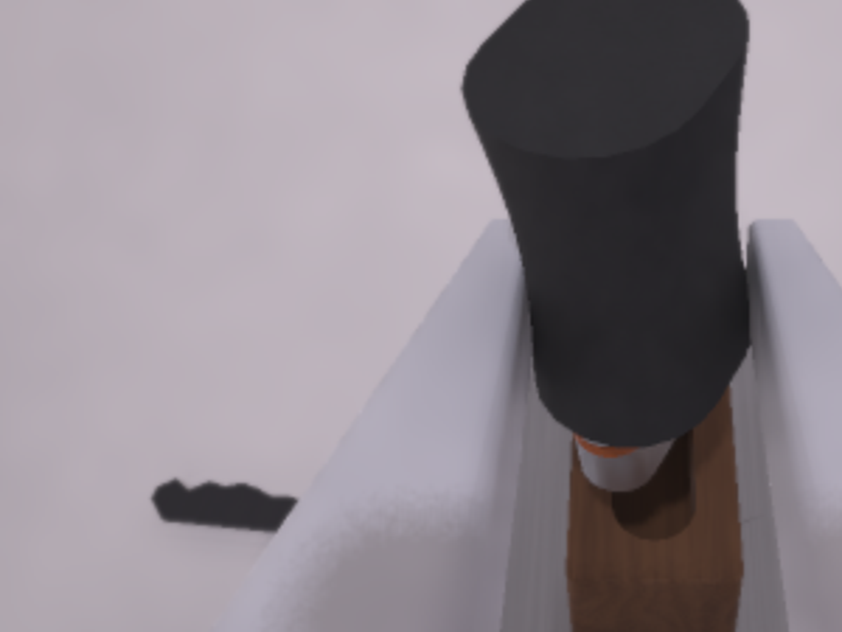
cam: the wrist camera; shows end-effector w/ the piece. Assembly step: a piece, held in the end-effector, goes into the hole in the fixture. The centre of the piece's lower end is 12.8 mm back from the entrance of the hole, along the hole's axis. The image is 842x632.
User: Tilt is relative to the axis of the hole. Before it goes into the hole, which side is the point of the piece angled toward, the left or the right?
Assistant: It's angled toward the right.

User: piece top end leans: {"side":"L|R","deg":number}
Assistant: {"side":"L","deg":5}

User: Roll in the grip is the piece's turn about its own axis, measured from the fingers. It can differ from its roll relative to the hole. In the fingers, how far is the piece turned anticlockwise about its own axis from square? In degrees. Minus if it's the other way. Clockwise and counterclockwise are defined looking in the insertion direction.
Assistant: -29
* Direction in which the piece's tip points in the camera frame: [0.08, 0.69, 0.72]
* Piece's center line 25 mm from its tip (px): [638, 288]
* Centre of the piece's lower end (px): [653, 409]

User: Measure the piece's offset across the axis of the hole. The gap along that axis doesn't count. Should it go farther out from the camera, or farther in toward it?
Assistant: Farther out from the camera, 2.8 mm.

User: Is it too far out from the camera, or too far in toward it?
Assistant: Too far in toward the camera, 2.8 mm.

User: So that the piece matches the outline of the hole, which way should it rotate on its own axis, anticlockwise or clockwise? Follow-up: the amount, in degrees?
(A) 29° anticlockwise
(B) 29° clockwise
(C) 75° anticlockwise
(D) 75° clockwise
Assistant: A

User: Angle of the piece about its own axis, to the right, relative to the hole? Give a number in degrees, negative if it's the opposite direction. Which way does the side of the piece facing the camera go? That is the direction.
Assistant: -29
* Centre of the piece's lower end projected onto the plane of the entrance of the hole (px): [652, 463]
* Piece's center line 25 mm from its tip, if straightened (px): [656, 284]
